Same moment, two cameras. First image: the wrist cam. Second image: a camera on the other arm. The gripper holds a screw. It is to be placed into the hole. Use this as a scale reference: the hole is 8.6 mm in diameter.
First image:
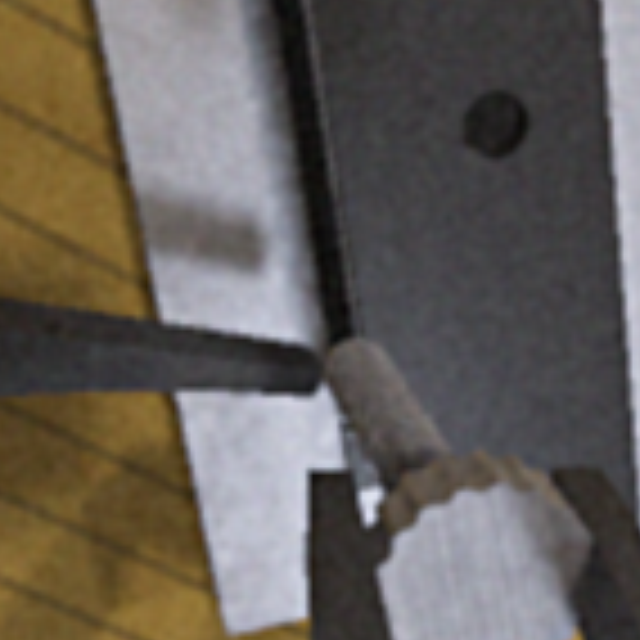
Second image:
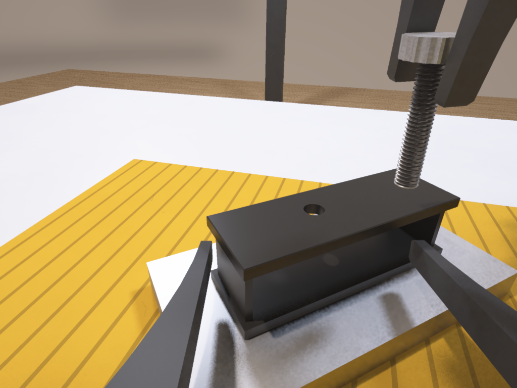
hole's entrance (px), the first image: [495, 125]
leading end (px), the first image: [355, 371]
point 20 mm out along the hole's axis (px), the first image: [554, 173]
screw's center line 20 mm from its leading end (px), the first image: [402, 449]
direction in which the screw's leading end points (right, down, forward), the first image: [-0.14, -0.32, 0.94]
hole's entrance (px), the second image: [314, 209]
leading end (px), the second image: [405, 183]
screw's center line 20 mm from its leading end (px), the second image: [418, 127]
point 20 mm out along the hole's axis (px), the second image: [318, 164]
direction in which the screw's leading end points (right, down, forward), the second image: [0.02, 0.87, 0.49]
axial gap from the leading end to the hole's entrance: 18.9 mm
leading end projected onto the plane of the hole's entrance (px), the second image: [394, 229]
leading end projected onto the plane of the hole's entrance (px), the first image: [320, 308]

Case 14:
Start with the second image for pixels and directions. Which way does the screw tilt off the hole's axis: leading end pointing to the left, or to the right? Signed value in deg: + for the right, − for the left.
1

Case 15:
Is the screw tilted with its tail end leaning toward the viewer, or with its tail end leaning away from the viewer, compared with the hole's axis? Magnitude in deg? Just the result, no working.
1° toward

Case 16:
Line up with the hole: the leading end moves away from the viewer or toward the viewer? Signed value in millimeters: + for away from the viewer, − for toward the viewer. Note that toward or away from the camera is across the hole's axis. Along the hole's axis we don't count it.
3.9

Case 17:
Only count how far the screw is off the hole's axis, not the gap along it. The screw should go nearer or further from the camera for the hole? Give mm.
Further, 3.9 mm.

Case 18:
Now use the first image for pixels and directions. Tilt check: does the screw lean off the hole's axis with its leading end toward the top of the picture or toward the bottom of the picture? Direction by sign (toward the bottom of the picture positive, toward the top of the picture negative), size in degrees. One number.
2
